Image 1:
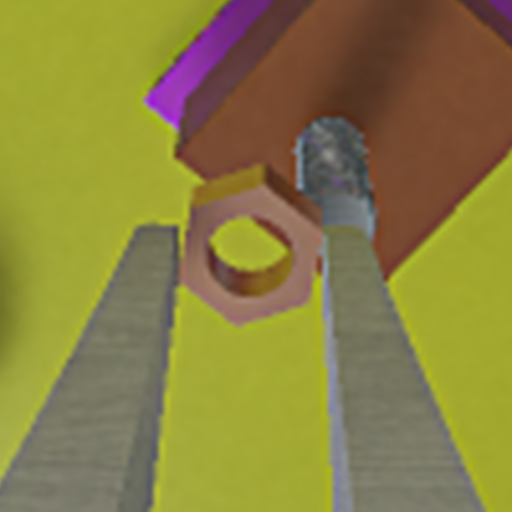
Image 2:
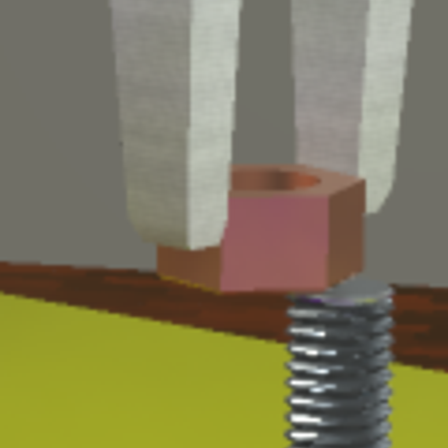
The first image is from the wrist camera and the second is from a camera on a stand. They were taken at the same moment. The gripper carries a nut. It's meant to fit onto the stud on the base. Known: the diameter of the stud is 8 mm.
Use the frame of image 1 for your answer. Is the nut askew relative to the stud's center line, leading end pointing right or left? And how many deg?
0°
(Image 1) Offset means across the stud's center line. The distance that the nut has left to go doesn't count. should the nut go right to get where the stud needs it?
yes
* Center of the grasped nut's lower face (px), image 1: (251, 231)
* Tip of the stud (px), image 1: (337, 225)
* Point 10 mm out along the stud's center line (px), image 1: (341, 263)
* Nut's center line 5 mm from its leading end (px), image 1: (250, 250)
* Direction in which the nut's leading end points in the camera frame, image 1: [-0.02, -0.29, 0.96]
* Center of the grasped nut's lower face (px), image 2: (260, 275)
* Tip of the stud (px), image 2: (340, 286)
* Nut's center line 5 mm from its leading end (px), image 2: (261, 205)
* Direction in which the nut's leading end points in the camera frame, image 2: [-0.02, 0.99, 0.11]
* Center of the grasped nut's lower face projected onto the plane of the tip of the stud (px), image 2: (260, 304)
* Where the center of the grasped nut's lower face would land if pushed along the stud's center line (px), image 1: (251, 224)
